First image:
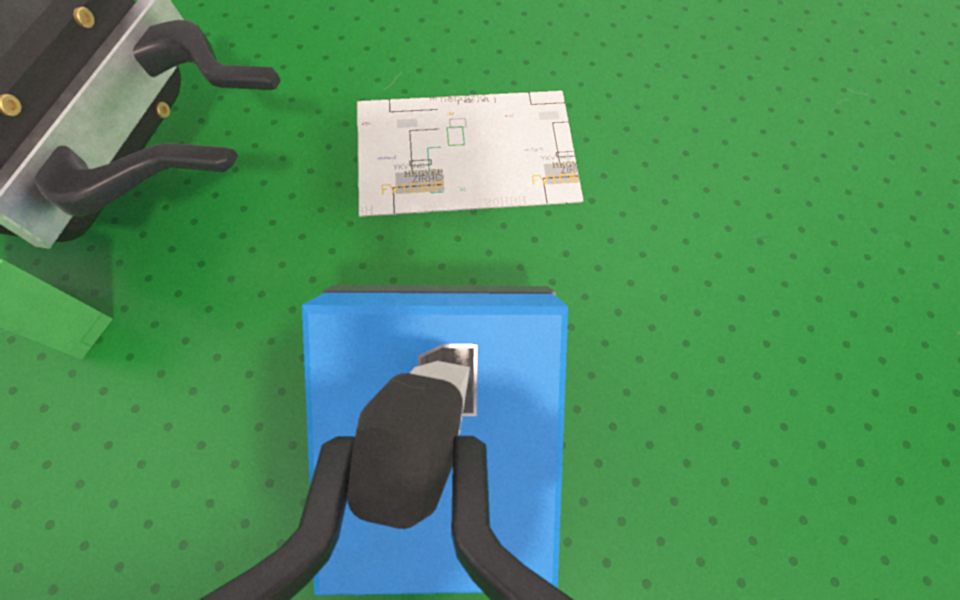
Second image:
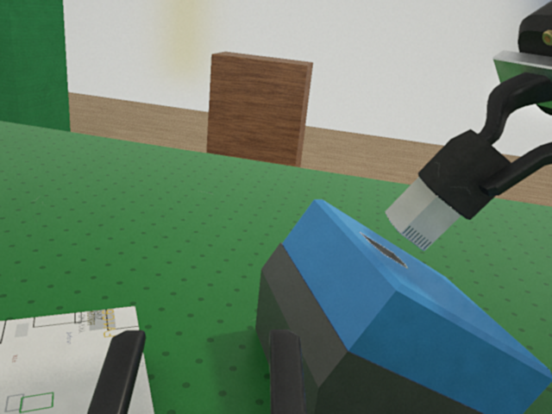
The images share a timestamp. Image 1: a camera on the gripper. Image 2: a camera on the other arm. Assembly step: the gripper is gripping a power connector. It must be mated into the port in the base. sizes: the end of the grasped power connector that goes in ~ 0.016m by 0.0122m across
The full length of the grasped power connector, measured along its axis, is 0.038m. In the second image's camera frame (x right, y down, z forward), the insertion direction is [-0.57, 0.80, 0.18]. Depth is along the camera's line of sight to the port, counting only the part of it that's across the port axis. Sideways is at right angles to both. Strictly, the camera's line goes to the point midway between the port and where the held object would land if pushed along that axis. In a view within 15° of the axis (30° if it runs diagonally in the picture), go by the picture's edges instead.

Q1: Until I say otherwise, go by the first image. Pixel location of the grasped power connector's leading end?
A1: [438, 395]

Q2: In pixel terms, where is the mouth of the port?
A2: [447, 380]

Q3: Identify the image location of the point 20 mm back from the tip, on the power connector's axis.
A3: [416, 432]

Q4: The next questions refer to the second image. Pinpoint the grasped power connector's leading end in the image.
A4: [406, 233]

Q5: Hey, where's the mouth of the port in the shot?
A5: [385, 251]

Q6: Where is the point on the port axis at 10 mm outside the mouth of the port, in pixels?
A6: [404, 228]

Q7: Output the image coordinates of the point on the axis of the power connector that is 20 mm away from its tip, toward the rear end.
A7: [450, 189]

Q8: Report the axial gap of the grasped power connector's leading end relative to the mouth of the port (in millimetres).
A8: 9

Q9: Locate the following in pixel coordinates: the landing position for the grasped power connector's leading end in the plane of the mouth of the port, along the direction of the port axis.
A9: [389, 254]

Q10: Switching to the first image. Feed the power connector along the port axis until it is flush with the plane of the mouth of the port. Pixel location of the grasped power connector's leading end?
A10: [439, 382]

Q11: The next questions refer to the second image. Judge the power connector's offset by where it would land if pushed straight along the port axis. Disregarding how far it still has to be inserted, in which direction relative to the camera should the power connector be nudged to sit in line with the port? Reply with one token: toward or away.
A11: away

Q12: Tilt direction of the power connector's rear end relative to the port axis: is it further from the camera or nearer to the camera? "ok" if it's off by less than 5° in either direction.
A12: Nearer

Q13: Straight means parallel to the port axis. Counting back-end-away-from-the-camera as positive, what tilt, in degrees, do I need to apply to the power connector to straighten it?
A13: 7 degrees

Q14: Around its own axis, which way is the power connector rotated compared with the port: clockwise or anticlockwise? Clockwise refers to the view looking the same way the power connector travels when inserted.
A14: Clockwise

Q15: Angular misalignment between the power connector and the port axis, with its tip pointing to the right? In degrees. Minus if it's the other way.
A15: -7

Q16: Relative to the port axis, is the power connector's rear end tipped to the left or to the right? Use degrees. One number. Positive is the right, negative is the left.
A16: 7
